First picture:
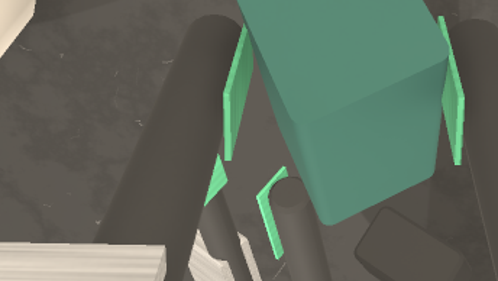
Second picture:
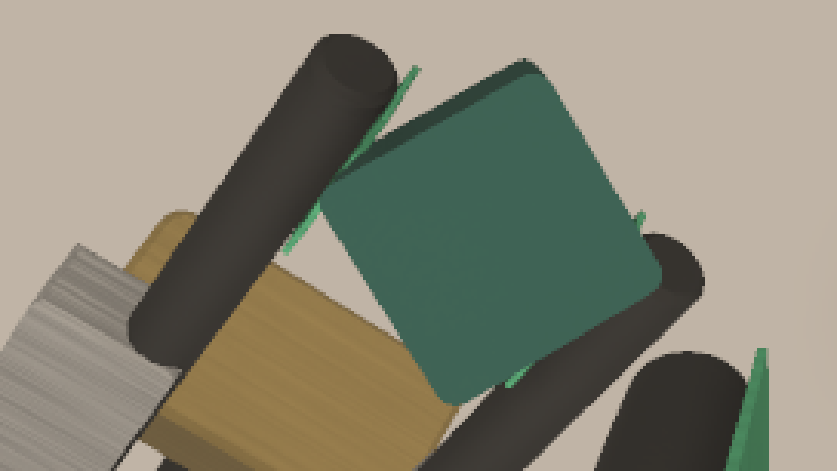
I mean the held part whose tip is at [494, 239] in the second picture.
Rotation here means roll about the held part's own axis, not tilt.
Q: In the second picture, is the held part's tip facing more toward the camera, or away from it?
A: Toward
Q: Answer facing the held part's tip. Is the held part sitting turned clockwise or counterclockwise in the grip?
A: Clockwise
